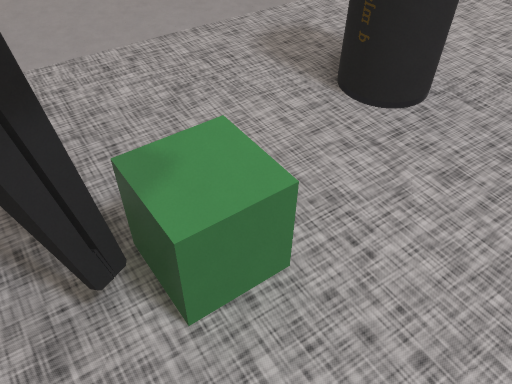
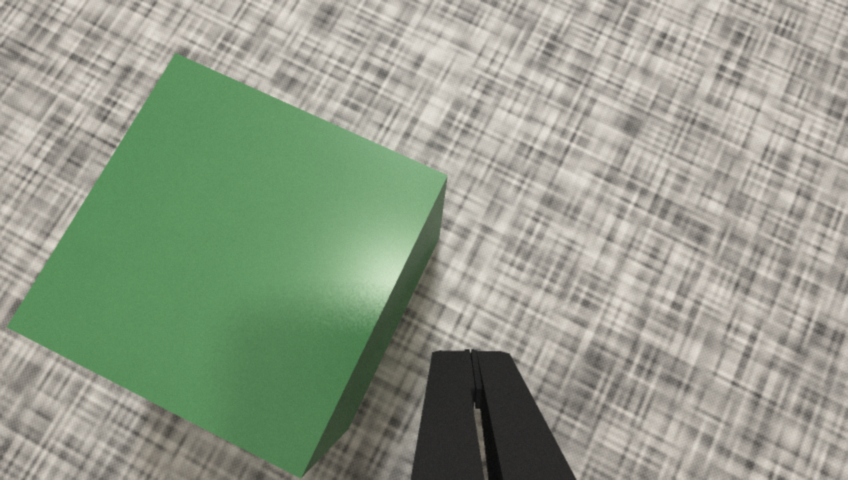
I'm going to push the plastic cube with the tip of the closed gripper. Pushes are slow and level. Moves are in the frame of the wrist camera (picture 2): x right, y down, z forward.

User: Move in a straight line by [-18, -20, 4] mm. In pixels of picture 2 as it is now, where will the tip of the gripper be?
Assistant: [388, 267]

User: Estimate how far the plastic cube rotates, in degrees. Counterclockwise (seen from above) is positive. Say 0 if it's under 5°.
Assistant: 14

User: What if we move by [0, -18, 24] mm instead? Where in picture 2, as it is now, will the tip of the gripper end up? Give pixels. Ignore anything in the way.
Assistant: [462, 272]

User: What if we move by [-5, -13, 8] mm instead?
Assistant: [445, 295]

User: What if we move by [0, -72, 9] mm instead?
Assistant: [466, 43]

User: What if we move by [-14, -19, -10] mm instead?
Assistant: [403, 274]
